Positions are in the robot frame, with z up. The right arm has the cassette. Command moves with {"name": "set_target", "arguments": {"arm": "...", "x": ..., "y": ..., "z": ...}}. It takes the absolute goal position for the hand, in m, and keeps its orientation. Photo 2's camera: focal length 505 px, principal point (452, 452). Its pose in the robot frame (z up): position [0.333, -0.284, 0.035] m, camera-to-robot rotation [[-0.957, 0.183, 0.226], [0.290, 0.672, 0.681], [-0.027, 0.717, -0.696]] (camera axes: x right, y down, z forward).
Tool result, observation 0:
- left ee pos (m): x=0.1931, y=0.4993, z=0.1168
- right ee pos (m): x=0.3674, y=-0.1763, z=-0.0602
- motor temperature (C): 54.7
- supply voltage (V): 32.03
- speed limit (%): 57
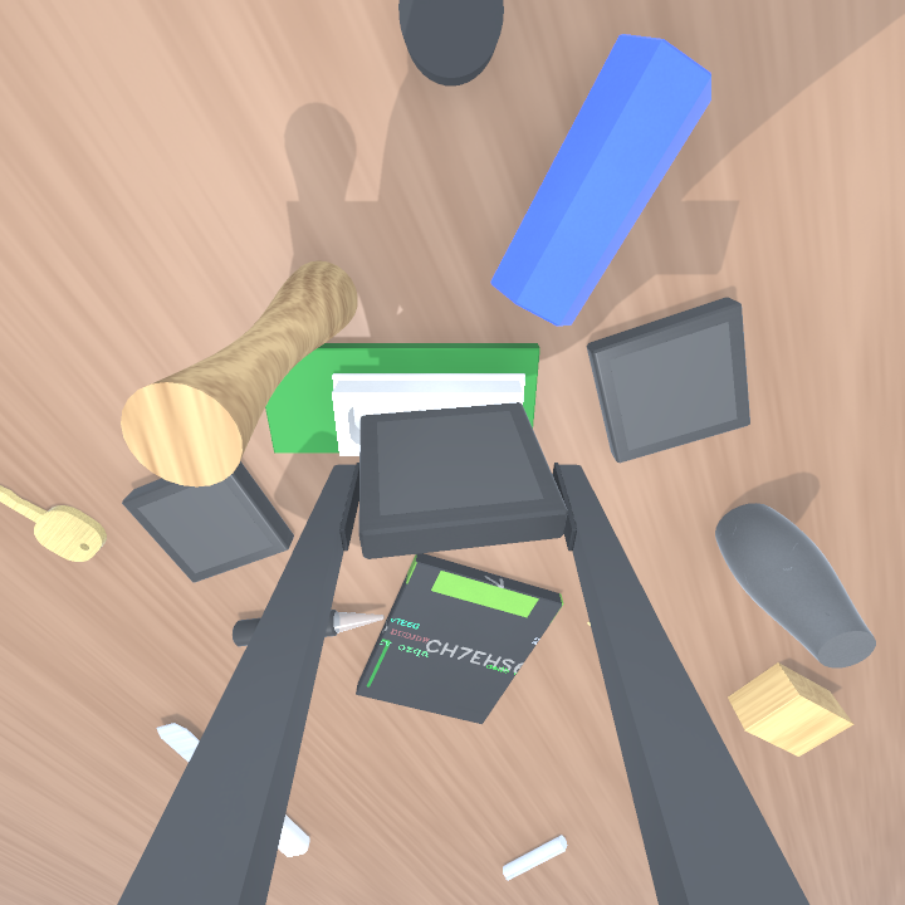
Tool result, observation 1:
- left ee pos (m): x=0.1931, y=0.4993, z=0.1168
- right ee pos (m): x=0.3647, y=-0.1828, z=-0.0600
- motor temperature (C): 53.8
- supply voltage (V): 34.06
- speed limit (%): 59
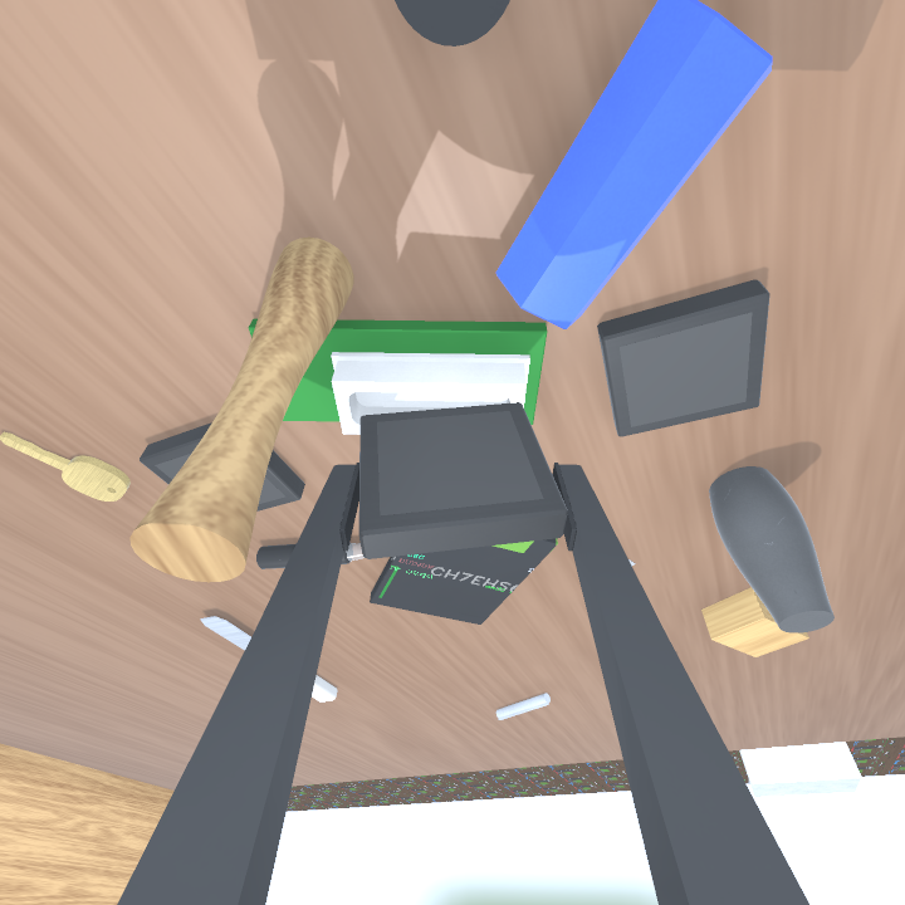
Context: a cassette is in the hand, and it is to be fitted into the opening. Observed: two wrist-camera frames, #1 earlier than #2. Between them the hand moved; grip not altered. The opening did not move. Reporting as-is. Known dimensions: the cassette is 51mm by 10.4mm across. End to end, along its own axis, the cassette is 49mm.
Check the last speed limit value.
59%
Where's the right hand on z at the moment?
-0.0600
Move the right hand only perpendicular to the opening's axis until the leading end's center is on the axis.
{"name": "set_target", "arguments": {"arm": "right", "x": 0.3725, "y": -0.1754, "z": -0.0600}}
